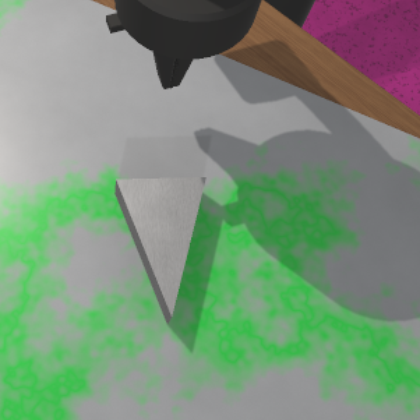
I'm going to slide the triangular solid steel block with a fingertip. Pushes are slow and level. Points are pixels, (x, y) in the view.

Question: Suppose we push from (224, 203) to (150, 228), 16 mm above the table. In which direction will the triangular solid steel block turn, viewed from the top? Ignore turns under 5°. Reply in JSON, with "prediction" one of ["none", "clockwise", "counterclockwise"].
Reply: {"prediction": "counterclockwise"}
